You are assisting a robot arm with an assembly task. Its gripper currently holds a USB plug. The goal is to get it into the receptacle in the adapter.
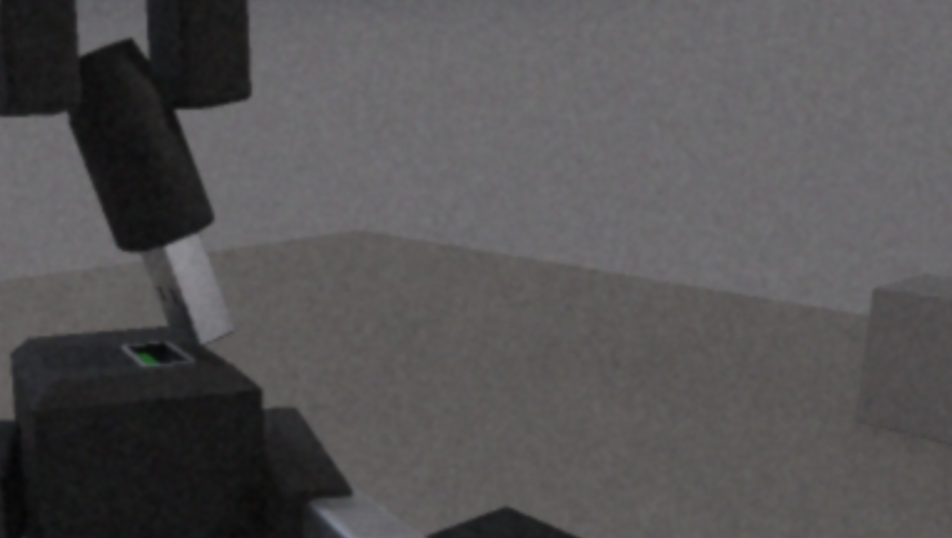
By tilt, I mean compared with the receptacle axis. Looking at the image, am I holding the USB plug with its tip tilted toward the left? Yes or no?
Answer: No
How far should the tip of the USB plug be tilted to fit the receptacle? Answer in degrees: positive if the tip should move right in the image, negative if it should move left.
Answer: -18°
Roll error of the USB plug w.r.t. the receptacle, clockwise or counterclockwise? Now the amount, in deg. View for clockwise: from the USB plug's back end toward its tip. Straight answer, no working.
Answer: 3° counterclockwise
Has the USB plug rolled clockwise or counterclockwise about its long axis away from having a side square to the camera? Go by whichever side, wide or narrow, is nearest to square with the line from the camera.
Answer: counterclockwise
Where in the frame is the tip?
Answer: x=202, y=332
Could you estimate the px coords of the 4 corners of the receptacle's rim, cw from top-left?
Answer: x=125, y=346, x=164, y=343, x=190, y=361, x=147, y=365
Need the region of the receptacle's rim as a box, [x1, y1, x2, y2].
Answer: [125, 343, 190, 365]
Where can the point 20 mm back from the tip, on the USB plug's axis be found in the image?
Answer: x=140, y=170
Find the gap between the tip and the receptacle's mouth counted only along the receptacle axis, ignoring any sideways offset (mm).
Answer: 2
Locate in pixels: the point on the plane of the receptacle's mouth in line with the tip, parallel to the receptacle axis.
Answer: x=203, y=351
